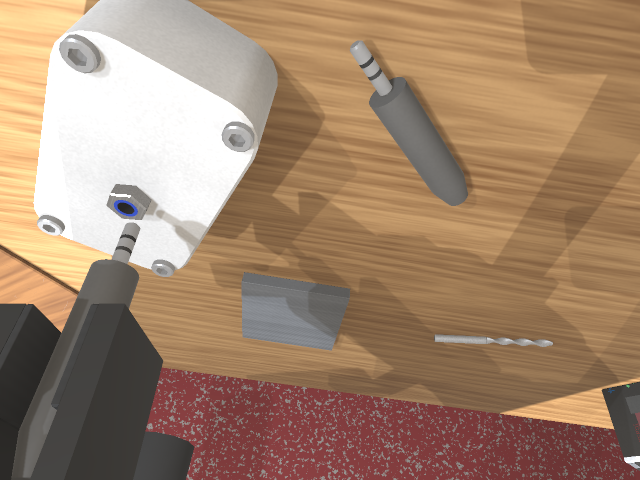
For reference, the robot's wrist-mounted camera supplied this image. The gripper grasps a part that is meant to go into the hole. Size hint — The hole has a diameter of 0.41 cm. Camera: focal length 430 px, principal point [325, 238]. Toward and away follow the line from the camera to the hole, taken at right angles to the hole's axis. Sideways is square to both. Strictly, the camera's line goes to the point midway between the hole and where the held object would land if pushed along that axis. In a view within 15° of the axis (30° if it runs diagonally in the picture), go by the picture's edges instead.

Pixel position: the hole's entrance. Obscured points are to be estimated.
[125, 208]

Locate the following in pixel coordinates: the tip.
[133, 225]

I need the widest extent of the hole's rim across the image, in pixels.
18

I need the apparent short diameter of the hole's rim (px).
10

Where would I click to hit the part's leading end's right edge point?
[138, 227]

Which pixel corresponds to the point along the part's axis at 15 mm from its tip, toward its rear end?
[113, 276]

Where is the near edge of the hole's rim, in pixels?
[128, 203]

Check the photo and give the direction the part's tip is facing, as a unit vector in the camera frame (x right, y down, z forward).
[0.00, -0.77, 0.64]

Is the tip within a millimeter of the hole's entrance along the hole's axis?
No

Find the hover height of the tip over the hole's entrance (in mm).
4.1

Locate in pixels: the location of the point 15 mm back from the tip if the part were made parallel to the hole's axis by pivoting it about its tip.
[107, 276]

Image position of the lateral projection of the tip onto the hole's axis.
[119, 220]

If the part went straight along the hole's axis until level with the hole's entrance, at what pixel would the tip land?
[139, 213]

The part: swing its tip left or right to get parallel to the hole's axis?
Right

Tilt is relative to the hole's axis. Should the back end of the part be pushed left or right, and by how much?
Left, 4°
